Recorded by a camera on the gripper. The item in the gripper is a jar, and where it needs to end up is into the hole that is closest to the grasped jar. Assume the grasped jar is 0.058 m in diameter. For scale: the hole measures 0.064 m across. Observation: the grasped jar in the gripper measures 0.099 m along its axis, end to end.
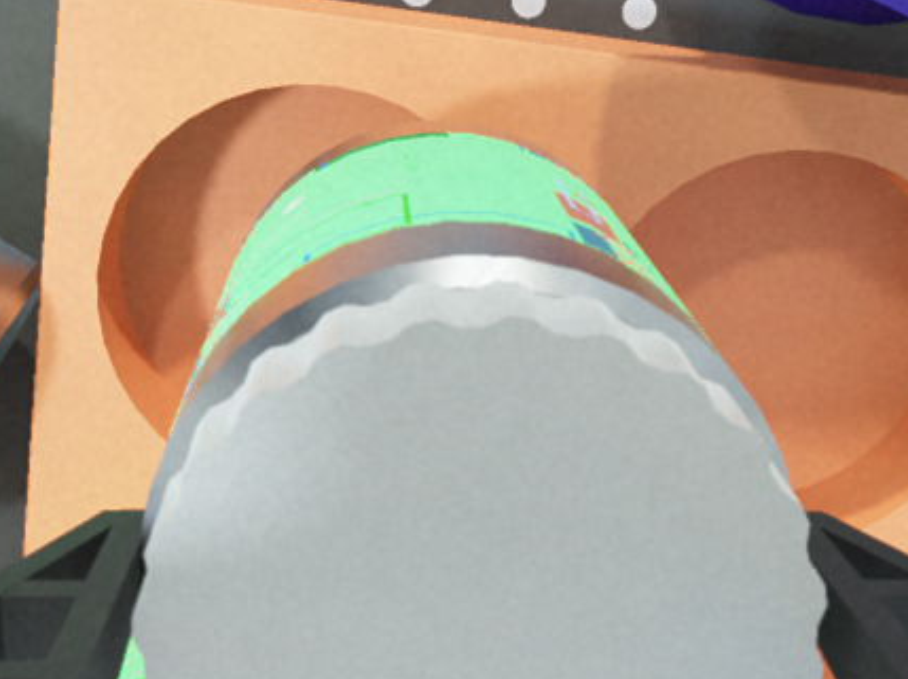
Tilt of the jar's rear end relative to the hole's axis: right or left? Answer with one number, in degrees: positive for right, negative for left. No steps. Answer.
0.0
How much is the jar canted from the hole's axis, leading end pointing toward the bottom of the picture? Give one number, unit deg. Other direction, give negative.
0.0
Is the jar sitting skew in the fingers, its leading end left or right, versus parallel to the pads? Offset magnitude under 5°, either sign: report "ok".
ok
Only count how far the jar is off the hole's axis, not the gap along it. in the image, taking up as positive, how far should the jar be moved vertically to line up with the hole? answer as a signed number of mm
-0.8 mm
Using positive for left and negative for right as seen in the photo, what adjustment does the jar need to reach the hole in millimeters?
+18.1 mm
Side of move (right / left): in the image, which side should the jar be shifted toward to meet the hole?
Left
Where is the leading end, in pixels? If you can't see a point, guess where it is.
[435, 329]
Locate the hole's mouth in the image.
[310, 299]
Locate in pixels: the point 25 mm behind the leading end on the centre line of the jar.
[442, 381]
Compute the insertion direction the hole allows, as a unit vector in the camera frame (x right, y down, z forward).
[-0.03, -0.31, 0.95]
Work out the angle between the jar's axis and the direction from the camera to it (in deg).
15.1
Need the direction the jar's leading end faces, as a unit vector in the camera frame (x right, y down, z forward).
[-0.03, -0.31, 0.95]
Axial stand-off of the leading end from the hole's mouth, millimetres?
Unclear from nearly end-on: about 18 to 43 mm. A side view would settle it.
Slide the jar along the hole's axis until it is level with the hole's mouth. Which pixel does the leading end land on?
[429, 293]
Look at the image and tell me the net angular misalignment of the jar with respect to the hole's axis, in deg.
0.0
